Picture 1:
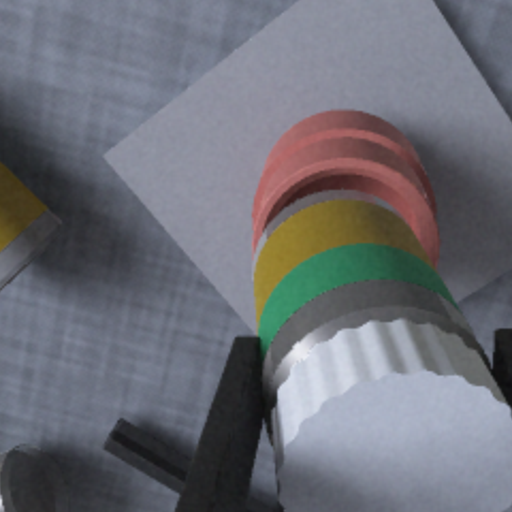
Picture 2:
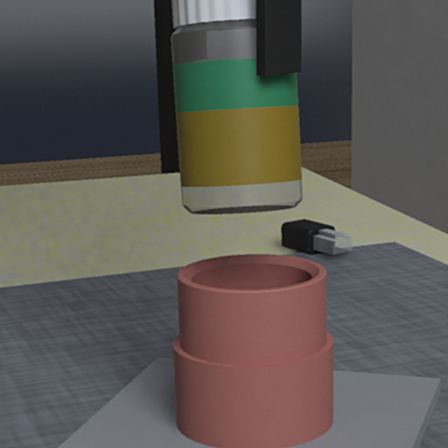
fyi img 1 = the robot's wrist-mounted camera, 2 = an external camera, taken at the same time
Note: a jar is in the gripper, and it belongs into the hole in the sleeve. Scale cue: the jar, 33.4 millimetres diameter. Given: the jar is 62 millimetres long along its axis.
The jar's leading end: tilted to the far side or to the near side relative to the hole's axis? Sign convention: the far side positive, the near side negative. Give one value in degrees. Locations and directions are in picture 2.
-8

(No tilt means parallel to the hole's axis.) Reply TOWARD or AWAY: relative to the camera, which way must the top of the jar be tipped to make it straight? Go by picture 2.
TOWARD

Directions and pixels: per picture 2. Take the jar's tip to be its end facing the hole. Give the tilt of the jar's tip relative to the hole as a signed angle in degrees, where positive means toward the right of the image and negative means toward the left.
+2°

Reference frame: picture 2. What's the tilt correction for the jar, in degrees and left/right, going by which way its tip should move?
2° left

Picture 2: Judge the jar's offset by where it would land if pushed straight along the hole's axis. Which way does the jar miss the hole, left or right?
left

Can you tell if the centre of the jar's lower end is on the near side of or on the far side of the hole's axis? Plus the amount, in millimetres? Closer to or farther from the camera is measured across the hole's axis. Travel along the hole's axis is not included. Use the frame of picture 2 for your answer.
near side, 4.7 mm

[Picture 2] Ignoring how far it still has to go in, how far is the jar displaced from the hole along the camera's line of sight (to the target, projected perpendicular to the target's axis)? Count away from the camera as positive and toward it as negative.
-4.7 mm

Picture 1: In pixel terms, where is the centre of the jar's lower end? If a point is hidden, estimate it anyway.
(335, 264)

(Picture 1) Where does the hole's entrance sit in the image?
(345, 250)

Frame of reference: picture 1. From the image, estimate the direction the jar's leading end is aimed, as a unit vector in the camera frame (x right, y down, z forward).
[-0.09, -0.42, 0.90]

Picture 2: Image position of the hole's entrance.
(251, 271)

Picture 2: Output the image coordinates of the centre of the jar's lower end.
(243, 209)

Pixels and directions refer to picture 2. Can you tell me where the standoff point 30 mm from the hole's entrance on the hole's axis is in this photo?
(249, 166)

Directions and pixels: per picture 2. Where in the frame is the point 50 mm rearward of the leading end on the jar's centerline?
(232, 23)

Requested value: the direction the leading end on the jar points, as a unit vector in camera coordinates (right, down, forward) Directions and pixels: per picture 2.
[0.06, 0.98, 0.18]

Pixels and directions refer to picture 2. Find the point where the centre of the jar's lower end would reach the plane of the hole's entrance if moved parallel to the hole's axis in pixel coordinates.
(244, 275)

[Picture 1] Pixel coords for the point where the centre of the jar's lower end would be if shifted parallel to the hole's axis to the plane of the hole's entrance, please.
(334, 231)

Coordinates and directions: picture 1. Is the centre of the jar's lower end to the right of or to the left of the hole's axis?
left

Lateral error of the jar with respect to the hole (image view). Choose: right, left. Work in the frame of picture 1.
Left
